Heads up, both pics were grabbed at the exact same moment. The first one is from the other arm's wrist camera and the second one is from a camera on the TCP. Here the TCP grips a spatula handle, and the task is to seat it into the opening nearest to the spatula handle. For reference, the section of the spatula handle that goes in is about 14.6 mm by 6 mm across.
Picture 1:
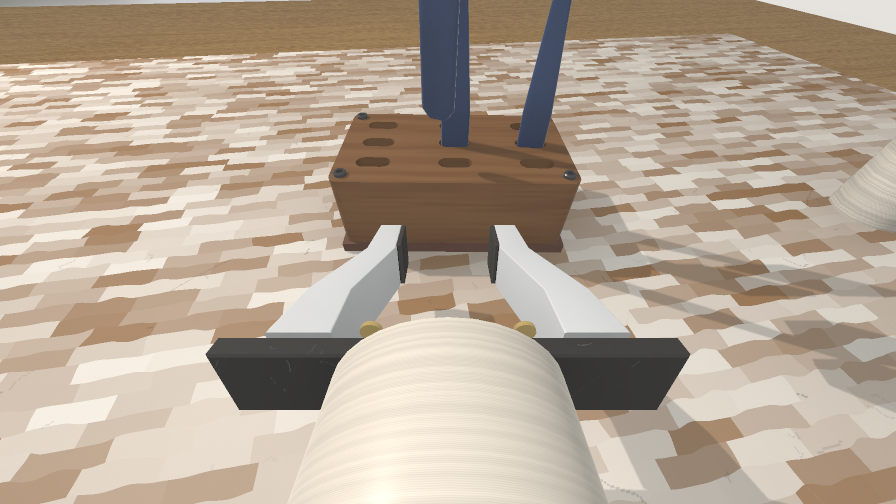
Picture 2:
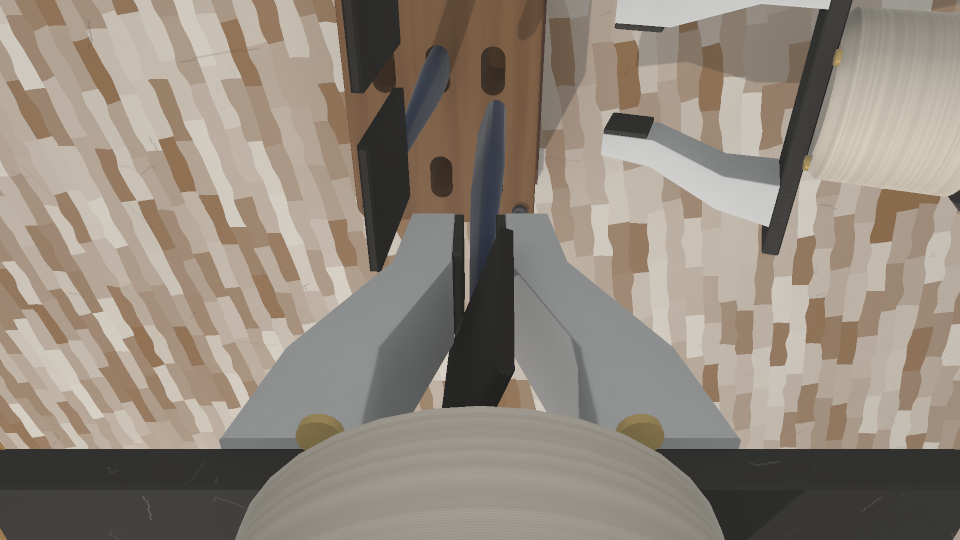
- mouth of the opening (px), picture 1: (455, 162)
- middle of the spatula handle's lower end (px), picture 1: (438, 117)
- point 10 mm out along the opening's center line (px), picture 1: (455, 144)
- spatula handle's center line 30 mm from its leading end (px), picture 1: (438, 38)
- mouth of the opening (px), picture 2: (493, 71)
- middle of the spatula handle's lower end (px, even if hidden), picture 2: (492, 117)
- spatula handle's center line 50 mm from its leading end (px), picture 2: (487, 179)
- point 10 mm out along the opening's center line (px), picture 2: (491, 80)
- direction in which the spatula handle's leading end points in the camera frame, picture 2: [0.04, -0.52, 0.85]
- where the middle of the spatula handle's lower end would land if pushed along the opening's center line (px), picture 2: (496, 95)
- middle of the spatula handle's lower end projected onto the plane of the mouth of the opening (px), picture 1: (438, 163)
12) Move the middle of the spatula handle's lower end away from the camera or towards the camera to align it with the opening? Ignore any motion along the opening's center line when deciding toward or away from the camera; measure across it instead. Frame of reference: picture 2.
towards
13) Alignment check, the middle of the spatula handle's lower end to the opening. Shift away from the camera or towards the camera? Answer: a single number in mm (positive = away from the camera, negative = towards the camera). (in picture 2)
-8
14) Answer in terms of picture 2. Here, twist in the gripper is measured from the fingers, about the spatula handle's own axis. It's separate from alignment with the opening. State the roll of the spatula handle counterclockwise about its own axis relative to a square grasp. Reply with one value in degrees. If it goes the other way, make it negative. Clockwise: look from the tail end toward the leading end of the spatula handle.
-19.3
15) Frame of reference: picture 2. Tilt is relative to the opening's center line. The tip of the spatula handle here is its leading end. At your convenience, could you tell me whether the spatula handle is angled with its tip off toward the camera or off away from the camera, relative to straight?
Away
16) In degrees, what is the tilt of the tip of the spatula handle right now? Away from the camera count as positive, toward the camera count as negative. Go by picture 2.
+1.6°
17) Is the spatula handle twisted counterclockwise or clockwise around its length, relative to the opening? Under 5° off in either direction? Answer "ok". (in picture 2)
clockwise
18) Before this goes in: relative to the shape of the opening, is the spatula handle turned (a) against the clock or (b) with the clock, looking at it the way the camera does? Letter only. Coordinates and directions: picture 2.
b
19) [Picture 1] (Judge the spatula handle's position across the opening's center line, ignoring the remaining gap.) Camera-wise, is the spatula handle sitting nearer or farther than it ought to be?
nearer
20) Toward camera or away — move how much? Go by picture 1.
1 mm away from the camera.
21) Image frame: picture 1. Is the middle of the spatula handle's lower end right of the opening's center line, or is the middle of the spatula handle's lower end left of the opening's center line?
left
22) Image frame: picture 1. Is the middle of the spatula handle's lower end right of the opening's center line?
no
